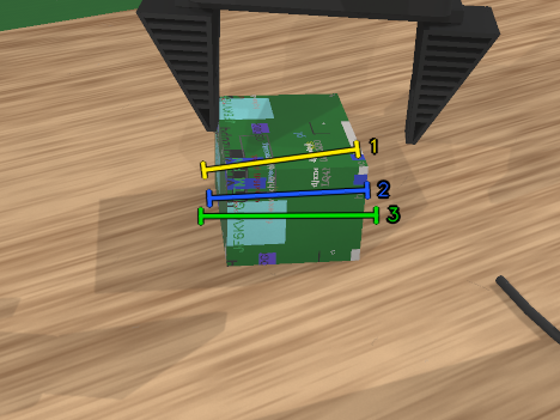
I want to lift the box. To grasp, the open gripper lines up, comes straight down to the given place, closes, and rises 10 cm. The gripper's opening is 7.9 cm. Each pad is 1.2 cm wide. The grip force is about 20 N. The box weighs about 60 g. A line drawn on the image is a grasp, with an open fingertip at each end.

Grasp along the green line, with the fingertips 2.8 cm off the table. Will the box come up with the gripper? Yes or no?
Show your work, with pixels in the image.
Open fingertips: (200, 216) and (376, 215)
Way in: clear.
The fingers overlap it by 2.2 cm from their tips.
Width at the pads: 6.2 cm
Once gripped, the pads press on it head-on.
Weight: about 60 g
Center of mass: (284, 175), 3.8 cm horizontally from the middle of where it's gripped
The pads can hold that.
Answer: Yes
